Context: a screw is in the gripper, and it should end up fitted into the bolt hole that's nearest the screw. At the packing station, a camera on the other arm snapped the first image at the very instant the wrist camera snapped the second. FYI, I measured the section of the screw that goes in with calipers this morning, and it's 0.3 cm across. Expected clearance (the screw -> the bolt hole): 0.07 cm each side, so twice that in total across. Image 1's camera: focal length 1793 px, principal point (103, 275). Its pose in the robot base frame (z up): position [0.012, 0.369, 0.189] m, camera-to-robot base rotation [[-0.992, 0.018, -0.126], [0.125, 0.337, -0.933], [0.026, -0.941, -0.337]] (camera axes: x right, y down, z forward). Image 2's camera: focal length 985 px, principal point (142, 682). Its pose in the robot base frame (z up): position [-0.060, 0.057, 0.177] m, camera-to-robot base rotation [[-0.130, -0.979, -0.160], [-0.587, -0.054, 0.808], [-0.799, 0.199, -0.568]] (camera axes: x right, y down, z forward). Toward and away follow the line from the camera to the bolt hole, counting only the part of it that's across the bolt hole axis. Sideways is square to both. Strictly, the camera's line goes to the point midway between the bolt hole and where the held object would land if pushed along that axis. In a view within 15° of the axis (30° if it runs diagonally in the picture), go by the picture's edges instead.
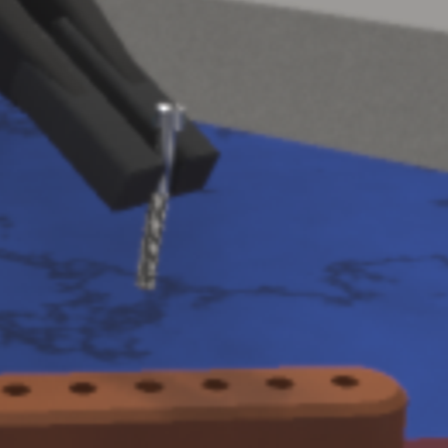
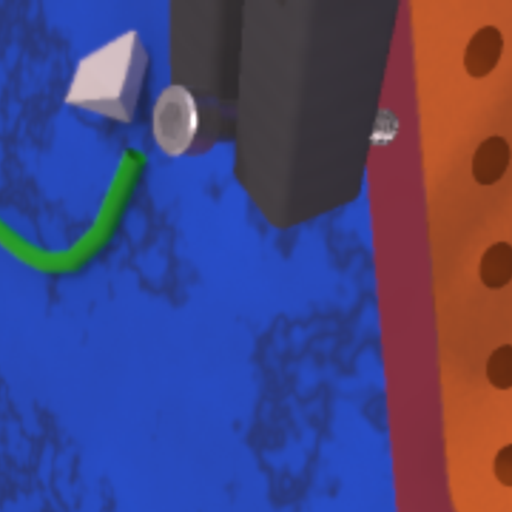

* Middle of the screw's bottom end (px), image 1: (144, 287)
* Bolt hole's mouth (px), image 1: (149, 386)
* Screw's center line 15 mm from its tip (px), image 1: (159, 189)
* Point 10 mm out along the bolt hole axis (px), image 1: (151, 325)
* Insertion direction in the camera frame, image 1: [-0.03, 0.94, 0.34]
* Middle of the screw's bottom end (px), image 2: (385, 127)
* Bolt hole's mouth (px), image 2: (490, 160)
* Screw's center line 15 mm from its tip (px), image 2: (279, 124)
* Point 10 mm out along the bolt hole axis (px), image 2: (428, 150)
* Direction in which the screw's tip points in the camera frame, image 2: [0.73, -0.32, 0.60]
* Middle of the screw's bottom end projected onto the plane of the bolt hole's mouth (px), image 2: (490, 146)
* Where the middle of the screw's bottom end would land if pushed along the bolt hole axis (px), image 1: (141, 386)

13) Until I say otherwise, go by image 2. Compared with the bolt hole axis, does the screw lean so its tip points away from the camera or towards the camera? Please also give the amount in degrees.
7 degrees away

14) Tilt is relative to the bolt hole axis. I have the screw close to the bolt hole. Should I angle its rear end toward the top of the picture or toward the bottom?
Top

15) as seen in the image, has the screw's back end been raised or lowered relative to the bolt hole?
it's been lowered.

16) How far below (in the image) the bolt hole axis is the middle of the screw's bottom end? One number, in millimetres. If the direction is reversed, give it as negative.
-1.2

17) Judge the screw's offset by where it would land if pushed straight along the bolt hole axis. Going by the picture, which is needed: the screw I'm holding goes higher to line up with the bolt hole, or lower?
lower

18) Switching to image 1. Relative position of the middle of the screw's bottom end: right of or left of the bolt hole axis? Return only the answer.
Left

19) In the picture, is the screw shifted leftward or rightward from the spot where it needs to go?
It's shifted leftward.
